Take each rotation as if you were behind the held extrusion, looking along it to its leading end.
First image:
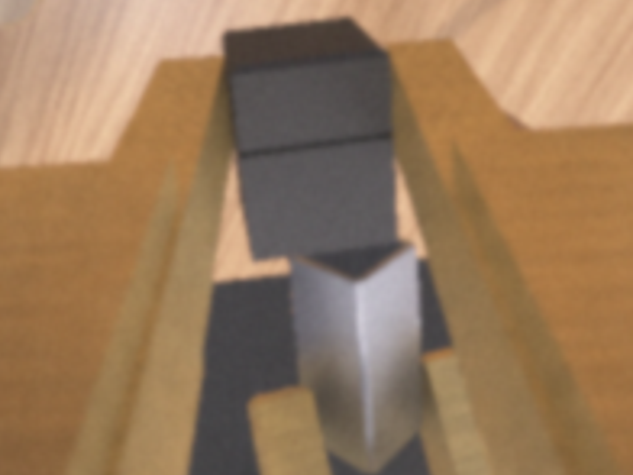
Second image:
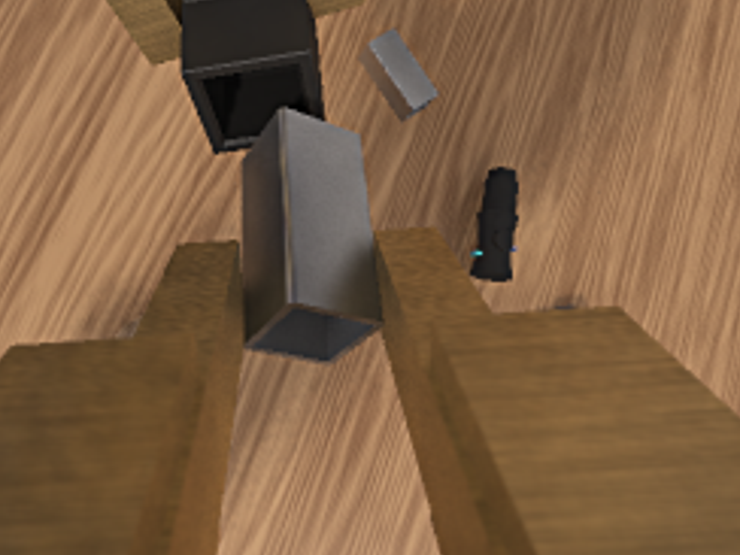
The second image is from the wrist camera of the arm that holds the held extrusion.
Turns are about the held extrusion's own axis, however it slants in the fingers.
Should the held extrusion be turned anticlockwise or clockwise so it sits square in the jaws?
Anticlockwise

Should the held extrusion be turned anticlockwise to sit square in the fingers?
Yes
